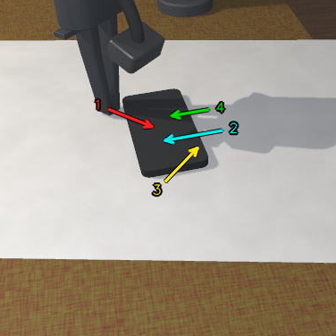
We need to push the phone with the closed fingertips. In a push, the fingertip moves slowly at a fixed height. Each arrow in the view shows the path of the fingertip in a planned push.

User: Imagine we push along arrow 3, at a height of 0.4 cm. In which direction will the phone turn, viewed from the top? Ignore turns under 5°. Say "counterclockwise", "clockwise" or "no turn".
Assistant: counterclockwise
